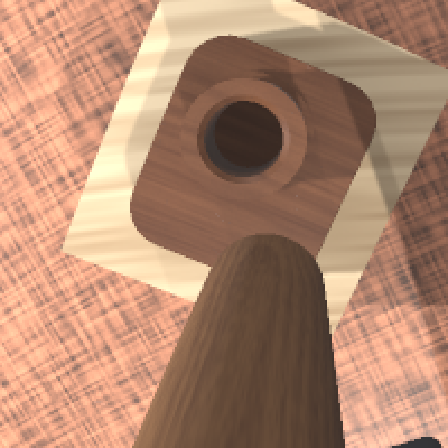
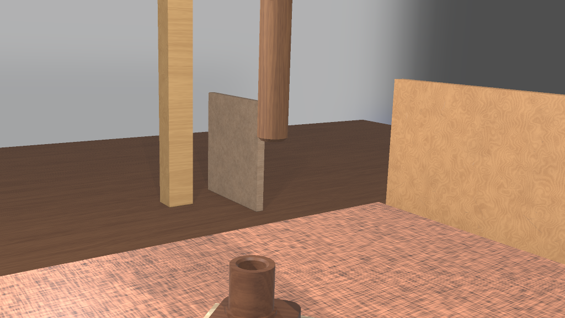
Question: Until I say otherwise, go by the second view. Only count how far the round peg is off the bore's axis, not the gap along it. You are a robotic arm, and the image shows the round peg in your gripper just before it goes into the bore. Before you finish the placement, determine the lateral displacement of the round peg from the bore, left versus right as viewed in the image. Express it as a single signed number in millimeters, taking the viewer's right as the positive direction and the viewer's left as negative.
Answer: +10.1 mm
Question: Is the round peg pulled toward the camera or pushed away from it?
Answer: pulled
